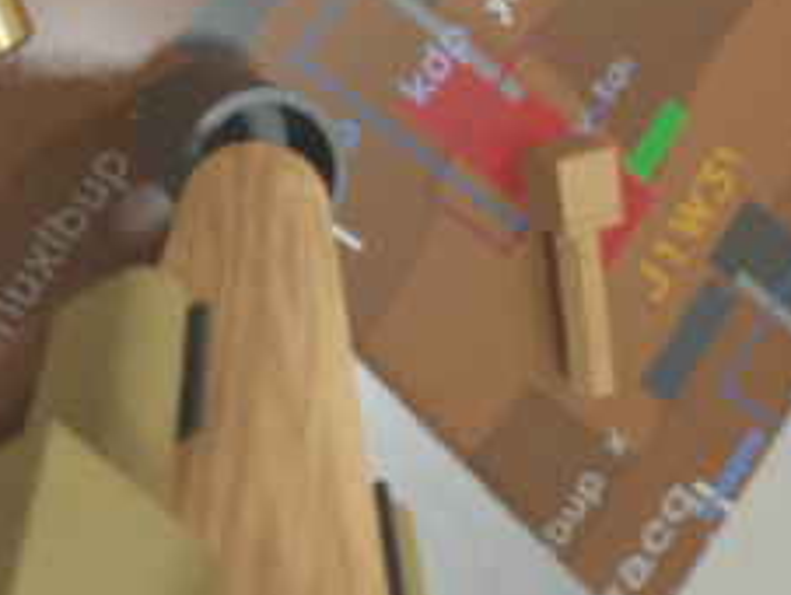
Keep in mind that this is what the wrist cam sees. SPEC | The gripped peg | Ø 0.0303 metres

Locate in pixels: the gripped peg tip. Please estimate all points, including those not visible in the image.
(255, 210)

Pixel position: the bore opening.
(266, 176)

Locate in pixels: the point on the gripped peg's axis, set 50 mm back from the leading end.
(245, 327)

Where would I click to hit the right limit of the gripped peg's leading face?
(318, 212)

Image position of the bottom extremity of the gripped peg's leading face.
(255, 269)

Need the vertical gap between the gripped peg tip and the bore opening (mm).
7 mm

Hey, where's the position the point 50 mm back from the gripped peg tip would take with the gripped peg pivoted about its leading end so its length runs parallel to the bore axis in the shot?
(350, 295)

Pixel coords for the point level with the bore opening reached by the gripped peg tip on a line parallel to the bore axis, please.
(246, 202)

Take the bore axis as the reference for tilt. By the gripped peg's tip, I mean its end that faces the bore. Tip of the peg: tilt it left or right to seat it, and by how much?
Left by 18°

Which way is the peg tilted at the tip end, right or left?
Right

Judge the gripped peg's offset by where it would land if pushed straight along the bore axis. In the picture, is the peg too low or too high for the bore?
It's too low in the picture.

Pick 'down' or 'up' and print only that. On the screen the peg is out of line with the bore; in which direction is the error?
down

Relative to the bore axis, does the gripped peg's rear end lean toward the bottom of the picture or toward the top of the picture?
Down

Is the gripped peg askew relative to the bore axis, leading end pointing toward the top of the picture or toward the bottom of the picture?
Up

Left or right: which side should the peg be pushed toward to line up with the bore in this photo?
right

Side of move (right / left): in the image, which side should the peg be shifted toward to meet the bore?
Right
